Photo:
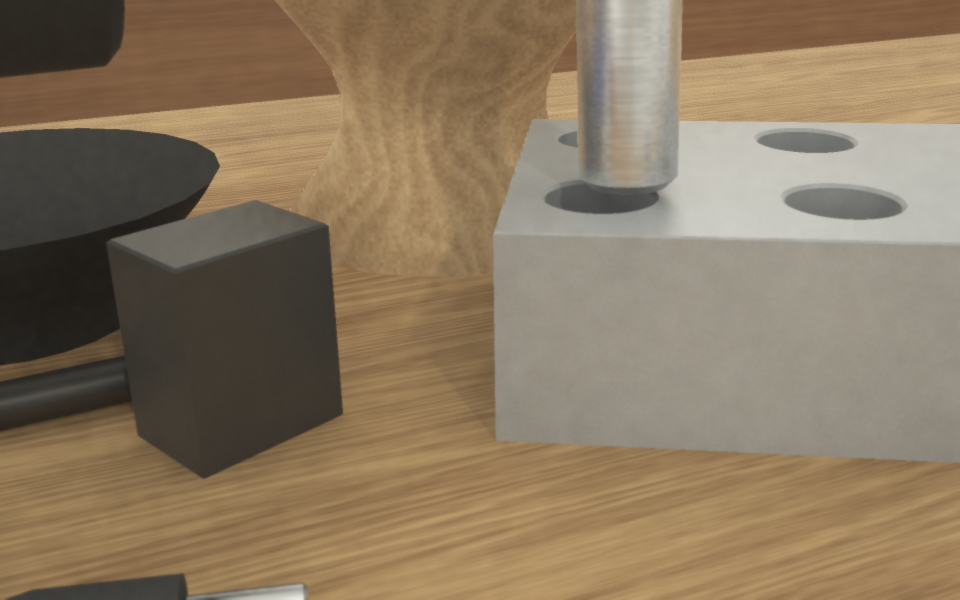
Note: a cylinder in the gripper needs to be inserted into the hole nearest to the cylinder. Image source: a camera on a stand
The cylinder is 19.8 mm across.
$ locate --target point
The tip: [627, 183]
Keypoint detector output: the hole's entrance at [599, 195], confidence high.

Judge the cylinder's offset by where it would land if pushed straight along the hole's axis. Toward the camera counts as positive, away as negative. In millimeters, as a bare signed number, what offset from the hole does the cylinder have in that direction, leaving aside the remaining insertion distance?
-3
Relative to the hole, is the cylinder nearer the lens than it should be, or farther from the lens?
Farther
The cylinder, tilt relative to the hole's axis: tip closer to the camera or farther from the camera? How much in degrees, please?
1.0° closer
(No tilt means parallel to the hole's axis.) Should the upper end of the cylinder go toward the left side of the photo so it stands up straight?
No
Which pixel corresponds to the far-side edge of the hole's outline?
[600, 179]
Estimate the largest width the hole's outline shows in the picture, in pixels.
110
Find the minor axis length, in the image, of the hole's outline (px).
33
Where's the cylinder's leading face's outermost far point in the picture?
[627, 173]
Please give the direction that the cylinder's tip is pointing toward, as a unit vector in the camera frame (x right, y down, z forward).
[0.04, 0.93, 0.37]
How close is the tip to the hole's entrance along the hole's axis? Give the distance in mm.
2 mm
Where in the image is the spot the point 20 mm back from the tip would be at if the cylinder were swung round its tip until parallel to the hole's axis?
[631, 83]
